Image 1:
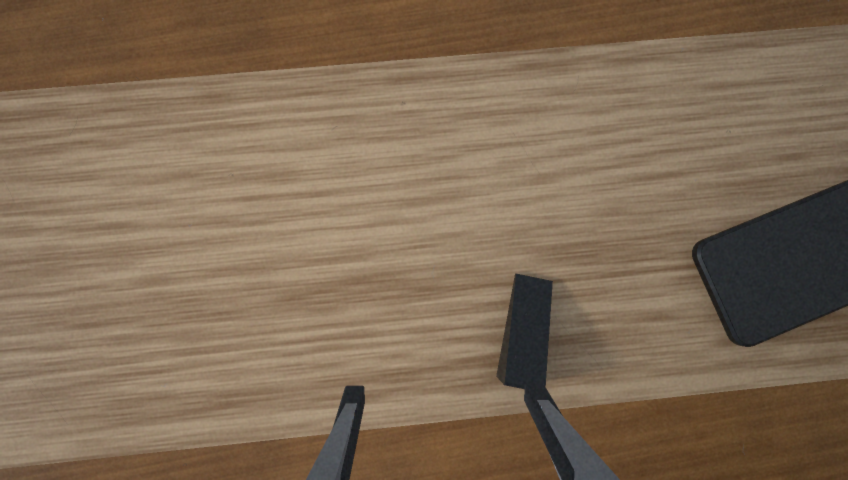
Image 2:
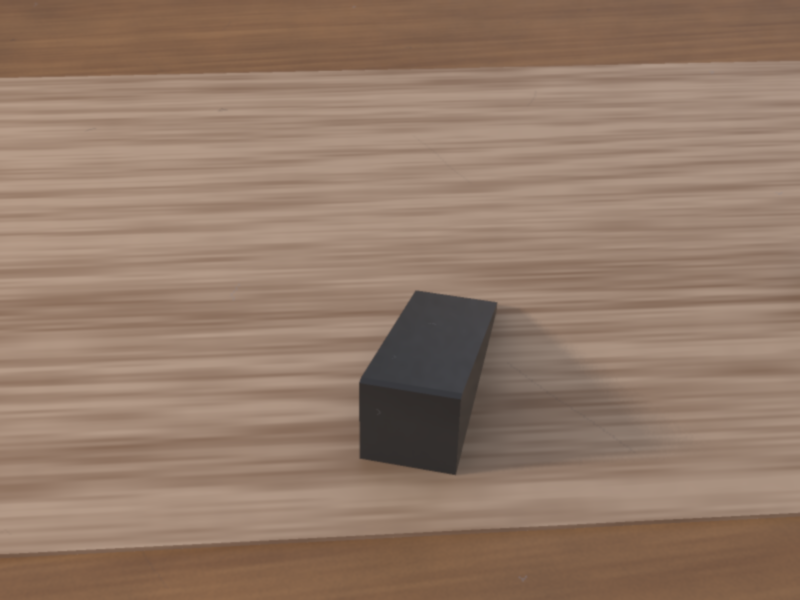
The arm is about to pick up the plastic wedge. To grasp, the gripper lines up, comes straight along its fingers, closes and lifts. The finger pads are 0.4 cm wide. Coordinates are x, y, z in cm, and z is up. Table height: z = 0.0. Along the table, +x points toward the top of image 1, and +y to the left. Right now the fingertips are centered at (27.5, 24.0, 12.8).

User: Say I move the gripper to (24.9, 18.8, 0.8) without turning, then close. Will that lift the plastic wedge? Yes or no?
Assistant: No
